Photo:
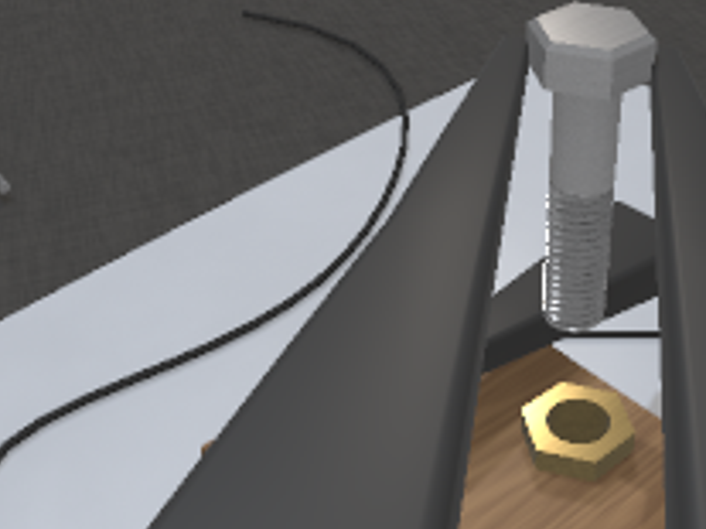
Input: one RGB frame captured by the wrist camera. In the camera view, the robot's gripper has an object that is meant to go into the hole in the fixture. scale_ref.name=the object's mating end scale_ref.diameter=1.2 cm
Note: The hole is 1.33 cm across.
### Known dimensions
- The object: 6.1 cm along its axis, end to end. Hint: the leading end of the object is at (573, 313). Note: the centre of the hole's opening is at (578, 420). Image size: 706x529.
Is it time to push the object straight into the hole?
No. Shift the object 2.6 mm to the right and 3.5 mm toward the viewer. Then slide it straight in.
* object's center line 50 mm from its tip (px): (588, 82)
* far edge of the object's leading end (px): (575, 295)
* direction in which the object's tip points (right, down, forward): [-0.06, 0.85, 0.53]
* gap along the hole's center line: 25.4 mm
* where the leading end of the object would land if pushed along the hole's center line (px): (566, 407)
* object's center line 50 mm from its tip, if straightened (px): (590, 81)
